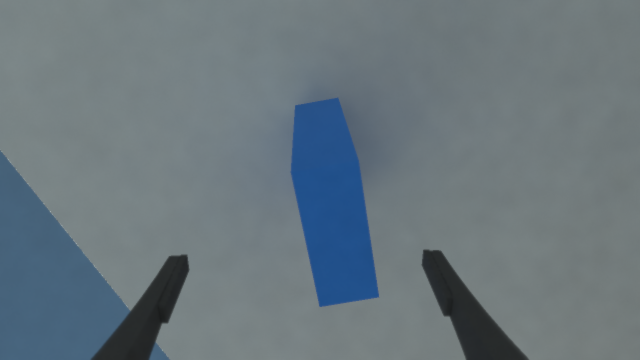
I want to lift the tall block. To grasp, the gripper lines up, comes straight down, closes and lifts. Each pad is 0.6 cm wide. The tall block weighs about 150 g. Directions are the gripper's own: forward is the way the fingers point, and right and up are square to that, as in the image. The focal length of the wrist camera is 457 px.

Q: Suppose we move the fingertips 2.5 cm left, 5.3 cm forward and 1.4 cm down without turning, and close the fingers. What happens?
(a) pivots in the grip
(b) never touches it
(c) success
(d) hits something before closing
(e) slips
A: d

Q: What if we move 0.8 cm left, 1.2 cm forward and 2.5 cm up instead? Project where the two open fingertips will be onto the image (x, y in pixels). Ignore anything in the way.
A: (165, 181) and (397, 177)

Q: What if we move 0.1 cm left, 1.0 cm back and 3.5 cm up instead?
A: (163, 177) and (436, 173)
